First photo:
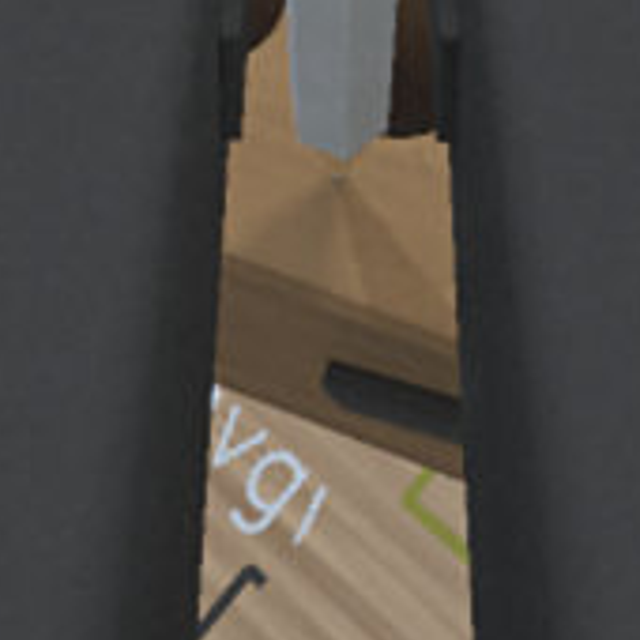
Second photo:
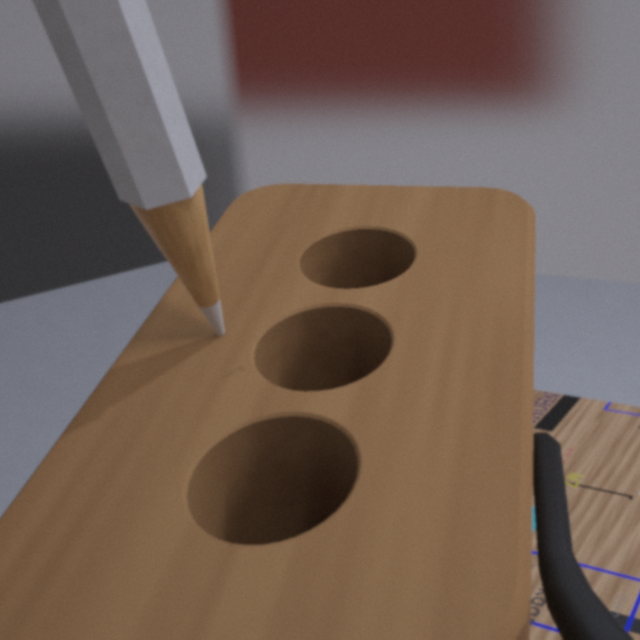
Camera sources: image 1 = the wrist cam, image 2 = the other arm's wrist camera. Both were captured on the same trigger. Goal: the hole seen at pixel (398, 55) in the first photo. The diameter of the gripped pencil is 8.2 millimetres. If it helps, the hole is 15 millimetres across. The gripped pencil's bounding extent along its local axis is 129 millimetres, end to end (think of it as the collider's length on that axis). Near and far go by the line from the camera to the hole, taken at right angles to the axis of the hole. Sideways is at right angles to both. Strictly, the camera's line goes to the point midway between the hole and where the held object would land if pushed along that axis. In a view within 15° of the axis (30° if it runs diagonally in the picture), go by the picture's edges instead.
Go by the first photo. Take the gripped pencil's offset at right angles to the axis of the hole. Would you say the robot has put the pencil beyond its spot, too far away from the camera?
No
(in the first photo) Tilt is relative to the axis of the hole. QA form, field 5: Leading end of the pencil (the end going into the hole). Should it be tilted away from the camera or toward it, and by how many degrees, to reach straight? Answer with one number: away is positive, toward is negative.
-4°
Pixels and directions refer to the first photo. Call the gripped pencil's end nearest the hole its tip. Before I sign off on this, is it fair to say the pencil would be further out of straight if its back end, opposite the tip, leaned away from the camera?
No
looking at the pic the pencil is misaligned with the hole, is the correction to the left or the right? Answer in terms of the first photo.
to the right
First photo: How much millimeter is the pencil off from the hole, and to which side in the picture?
5 mm to the left
